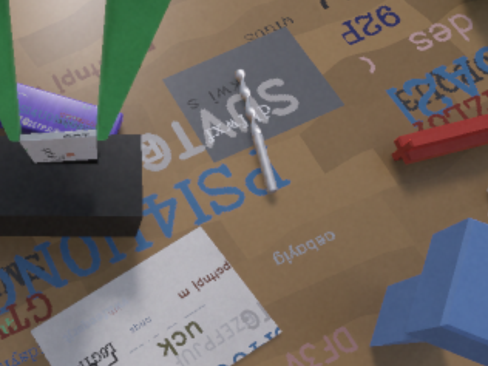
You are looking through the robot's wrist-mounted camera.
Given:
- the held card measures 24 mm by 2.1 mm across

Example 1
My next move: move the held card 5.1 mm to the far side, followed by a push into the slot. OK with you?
Not yet. Tilt the held card's tail end 4° right and 18° to the far side, pivoting on its bottom. Turn it 2° clockwise, as seen from its tail end. Then make that move, and slide it straight in.

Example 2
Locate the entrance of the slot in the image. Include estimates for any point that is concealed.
x=65, y=158

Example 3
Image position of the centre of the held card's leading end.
x=65, y=158

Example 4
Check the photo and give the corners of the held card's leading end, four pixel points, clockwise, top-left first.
x=34, y=157, x=97, y=153, x=97, y=159, x=34, y=162

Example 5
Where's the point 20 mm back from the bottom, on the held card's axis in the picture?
x=60, y=145

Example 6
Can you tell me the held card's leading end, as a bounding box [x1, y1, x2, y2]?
[34, 153, 97, 162]

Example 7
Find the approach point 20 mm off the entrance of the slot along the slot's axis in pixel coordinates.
x=63, y=128

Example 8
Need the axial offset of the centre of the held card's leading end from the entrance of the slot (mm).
8.6

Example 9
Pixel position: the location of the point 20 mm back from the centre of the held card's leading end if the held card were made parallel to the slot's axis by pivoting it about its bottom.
x=63, y=126

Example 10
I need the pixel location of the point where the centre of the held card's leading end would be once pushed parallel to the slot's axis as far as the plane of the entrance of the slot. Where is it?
x=66, y=169
